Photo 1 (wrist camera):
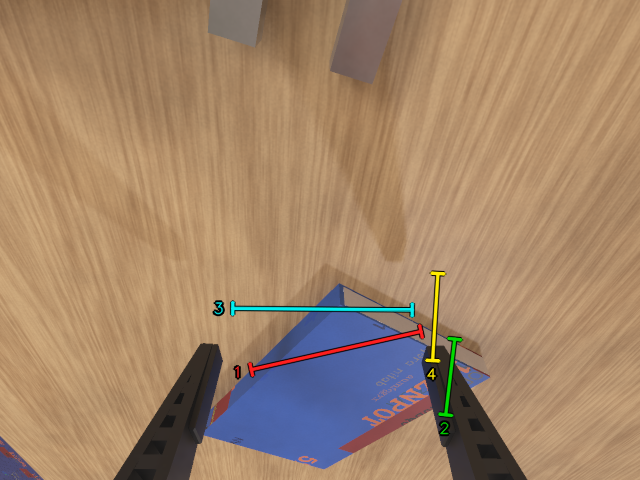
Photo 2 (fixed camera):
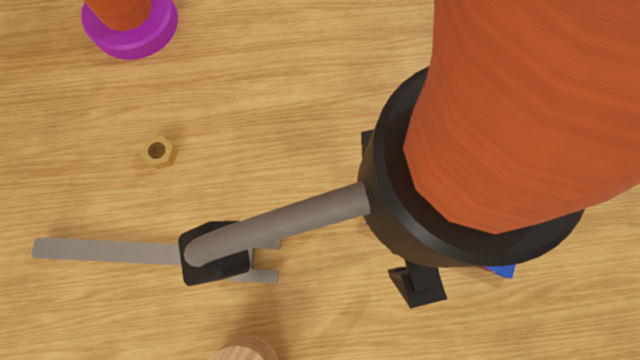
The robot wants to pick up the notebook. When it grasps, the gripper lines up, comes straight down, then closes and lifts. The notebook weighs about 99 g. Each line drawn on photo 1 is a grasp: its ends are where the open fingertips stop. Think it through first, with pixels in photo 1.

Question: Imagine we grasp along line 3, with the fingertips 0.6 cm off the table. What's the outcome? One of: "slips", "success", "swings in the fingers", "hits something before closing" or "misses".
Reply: Open fingertips: (232, 308) and (412, 309)
Way in: clear.
The fingers overlap it by 0.5 cm from their tips.
They meet a corner or a slope.
That's too steep for friction to hold.
Answer: slips
